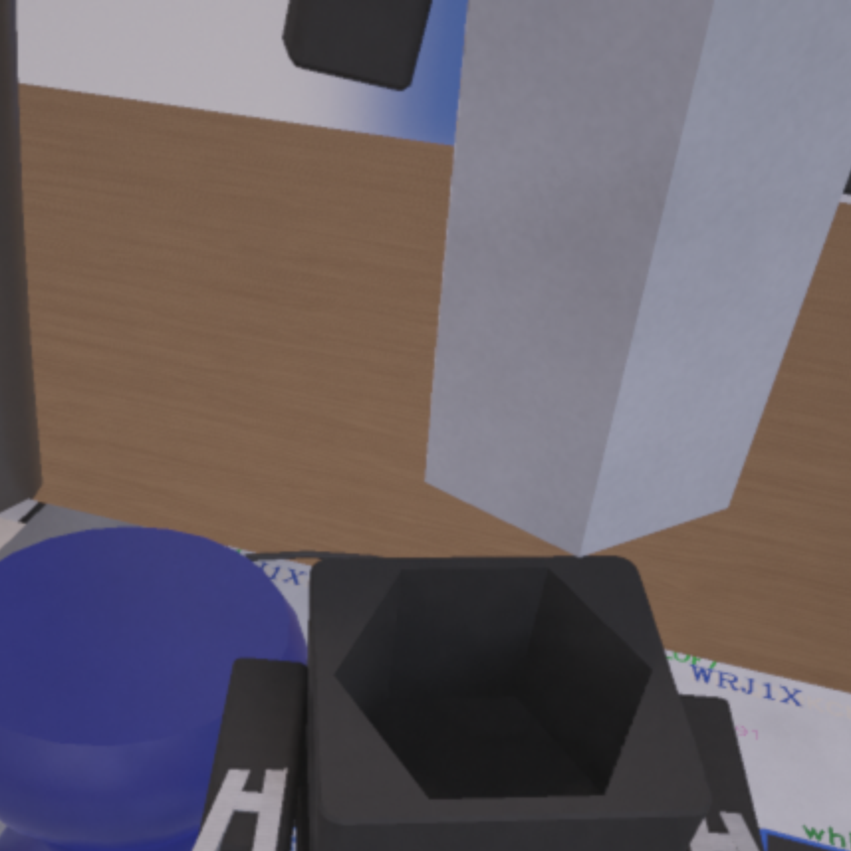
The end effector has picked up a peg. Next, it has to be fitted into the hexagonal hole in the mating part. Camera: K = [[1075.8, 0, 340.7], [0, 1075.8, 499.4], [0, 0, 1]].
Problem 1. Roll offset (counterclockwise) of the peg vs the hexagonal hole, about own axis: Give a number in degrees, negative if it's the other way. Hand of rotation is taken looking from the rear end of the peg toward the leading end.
21
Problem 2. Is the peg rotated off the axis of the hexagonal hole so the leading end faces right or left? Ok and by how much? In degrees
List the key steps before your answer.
Leading end at (570, 439)
30 mm back along its center line: (635, 136)
If it were straight, that would be at (645, 139)
The difference has a component of 10.5 px left
At about 13.49 px/mm, that's 10.5 / 13.49 = 0.8 mm
Its rear end leans asin(0.8 / 30) = 2° that way, so its leading end points right
So: 2° right
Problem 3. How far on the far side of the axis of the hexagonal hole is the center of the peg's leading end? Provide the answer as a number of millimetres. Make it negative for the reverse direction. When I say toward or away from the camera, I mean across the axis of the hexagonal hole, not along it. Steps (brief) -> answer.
Leading end at (570, 439), hexagonal hole at (494, 672)
Gap along the axis ≈ 21.4 mm
Pushed straight in, it lands at (534, 586)
Its miss has a component of 92.4 px farther from the camera
Scale that way ≈ 7.29 px/mm
Offset = 92.4 / 7.29 = 12.7 mm
So: 12.7
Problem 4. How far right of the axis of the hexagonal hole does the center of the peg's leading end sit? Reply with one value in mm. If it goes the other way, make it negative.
1.9
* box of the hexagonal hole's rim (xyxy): [342, 567, 647, 799]
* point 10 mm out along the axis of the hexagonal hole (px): (509, 608)
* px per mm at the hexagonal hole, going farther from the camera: 7.9
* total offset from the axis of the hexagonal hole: 12.8 mm
